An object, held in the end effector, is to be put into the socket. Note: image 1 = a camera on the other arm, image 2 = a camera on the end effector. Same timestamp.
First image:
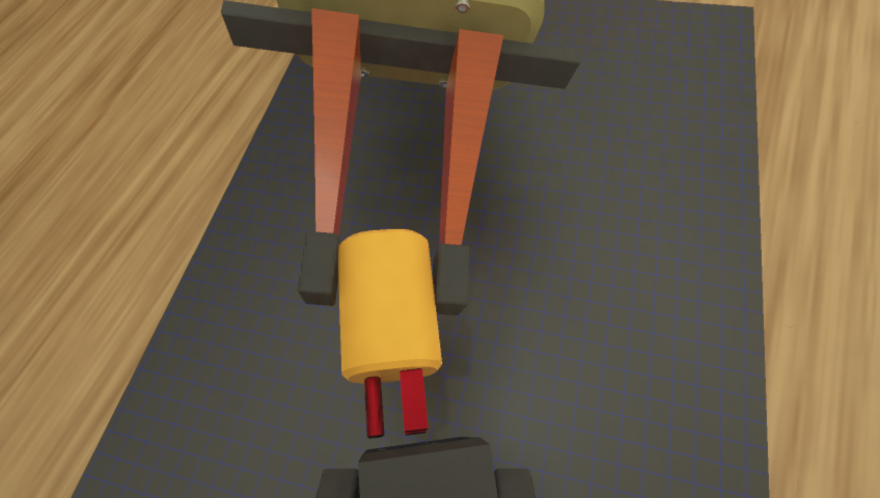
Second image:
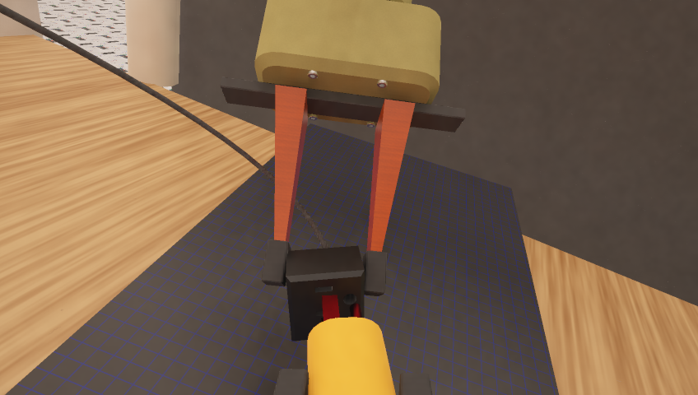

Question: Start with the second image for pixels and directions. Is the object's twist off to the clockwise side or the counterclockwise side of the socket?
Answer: clockwise
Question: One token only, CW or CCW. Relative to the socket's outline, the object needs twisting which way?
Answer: CCW
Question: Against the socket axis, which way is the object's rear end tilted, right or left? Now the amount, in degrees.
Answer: left, 1°
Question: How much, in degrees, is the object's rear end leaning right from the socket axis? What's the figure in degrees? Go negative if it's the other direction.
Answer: -1
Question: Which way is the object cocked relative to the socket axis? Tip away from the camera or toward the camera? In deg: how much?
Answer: toward, 4°
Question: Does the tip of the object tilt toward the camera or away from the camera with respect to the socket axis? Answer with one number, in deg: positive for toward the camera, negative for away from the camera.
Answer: 4
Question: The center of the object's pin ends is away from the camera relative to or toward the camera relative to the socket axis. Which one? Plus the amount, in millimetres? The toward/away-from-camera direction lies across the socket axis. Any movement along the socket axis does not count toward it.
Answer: away, 1.4 mm
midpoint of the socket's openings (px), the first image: (405, 446)
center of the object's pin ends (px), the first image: (397, 435)
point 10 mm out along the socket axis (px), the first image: (401, 407)
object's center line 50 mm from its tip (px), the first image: (384, 265)
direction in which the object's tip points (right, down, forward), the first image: [0.12, 0.91, -0.40]
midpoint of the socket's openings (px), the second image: (336, 300)
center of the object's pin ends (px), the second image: (341, 307)
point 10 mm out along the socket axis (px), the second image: (338, 316)
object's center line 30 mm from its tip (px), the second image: (348, 368)
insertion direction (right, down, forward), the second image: [-0.13, -0.41, 0.90]
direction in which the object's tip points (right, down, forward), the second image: [-0.11, -0.47, 0.87]
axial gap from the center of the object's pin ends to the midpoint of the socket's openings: 3.1 mm
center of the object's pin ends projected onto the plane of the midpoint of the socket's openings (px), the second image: (340, 302)
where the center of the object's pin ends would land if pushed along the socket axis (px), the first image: (398, 447)
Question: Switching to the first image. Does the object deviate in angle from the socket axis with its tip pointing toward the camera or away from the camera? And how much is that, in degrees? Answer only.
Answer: toward, 4°
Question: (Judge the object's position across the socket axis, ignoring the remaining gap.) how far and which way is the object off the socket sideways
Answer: 1.8 mm left
